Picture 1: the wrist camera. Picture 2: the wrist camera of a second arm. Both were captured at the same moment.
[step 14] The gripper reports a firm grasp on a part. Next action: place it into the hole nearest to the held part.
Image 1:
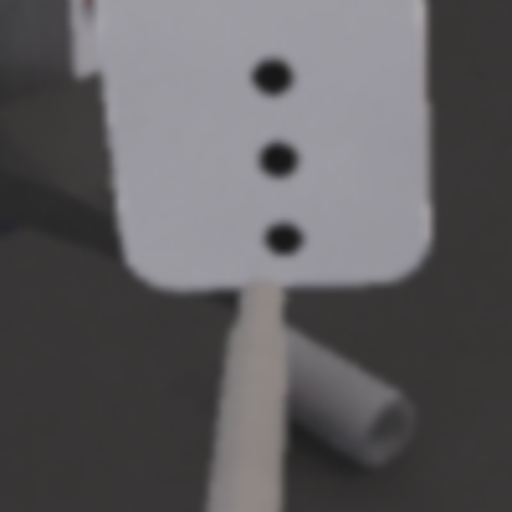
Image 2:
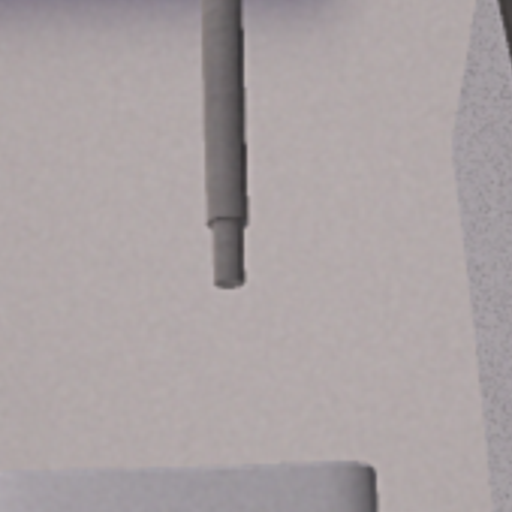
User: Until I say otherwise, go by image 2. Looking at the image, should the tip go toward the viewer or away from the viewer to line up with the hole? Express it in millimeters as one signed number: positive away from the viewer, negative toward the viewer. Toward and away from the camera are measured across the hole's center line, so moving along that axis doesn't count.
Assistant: +1
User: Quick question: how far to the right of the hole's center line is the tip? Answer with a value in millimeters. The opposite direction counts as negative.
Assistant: +2
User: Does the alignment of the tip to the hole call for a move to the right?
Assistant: No
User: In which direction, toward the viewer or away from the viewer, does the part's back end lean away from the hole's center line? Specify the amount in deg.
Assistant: 0°
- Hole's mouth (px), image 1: (278, 160)
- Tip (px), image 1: (262, 294)
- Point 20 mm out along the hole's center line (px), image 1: (271, 241)
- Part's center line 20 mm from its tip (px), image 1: (253, 400)
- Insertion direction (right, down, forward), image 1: [-0.02, -0.46, 0.89]
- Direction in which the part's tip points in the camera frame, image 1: [-0.02, -0.46, 0.89]
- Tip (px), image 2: (229, 284)
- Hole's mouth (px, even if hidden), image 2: (225, 486)
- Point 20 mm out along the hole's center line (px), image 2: (220, 345)
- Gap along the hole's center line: 29 mm
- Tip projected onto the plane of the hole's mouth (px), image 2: (237, 485)
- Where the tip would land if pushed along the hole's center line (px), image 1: (273, 171)
